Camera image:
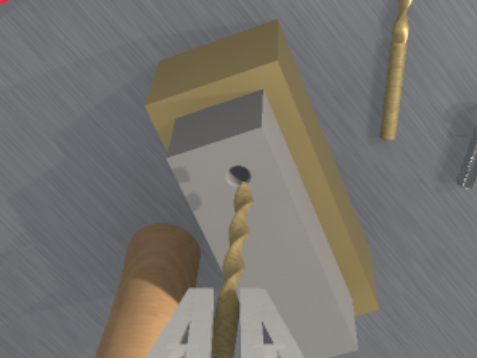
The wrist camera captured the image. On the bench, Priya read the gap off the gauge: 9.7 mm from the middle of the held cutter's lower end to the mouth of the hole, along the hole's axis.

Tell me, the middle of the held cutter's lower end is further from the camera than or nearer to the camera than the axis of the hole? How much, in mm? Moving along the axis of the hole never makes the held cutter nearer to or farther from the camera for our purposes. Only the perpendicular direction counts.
nearer, 2.9 mm
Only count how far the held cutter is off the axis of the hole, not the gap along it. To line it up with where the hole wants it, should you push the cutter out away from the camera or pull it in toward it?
Push out
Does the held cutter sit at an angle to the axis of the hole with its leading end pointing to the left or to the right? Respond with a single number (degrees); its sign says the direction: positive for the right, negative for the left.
2.6
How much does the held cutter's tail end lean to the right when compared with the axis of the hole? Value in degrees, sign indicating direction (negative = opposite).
-2.6
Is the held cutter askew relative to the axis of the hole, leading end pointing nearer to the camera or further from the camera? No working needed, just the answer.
nearer
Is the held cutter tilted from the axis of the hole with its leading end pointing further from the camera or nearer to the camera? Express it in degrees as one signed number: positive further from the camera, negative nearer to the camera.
-1.9
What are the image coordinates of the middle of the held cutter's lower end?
[245, 189]
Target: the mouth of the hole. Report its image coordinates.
[238, 176]
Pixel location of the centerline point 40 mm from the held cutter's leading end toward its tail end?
[225, 323]
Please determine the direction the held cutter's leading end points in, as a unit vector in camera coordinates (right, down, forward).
[0.10, -0.47, 0.88]
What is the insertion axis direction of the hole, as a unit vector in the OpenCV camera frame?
[0.05, -0.44, 0.90]
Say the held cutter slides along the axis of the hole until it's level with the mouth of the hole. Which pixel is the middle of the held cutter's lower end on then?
[247, 165]
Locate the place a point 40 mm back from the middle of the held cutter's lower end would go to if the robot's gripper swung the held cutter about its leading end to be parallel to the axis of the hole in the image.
[236, 318]
